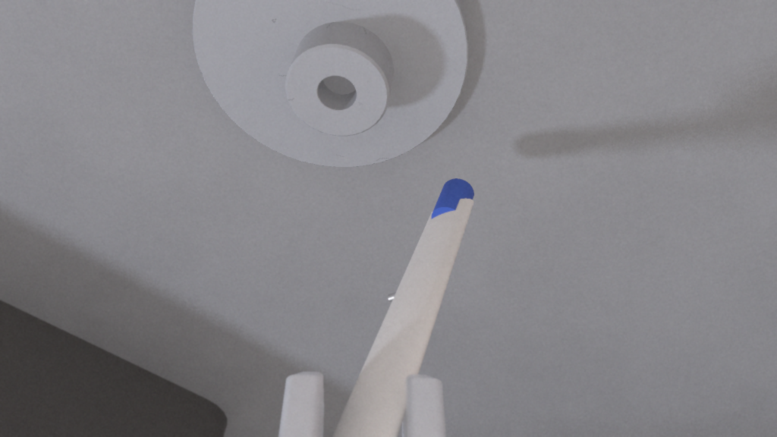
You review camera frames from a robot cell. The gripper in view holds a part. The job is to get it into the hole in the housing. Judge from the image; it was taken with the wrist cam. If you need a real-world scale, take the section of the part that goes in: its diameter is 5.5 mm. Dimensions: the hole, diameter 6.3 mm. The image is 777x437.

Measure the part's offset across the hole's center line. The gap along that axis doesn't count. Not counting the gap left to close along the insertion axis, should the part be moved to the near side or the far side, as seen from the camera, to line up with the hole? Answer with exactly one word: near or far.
near
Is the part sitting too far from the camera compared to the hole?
Yes
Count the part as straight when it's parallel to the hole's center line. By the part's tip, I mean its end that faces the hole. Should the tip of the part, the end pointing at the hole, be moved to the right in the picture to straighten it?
No
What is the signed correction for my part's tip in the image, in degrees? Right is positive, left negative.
-12°
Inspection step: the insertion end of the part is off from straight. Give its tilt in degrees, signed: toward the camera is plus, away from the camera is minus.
2°
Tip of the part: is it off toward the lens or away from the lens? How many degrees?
Toward the lens, 2°
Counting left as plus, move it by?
22 mm
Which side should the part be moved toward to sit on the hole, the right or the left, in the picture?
left
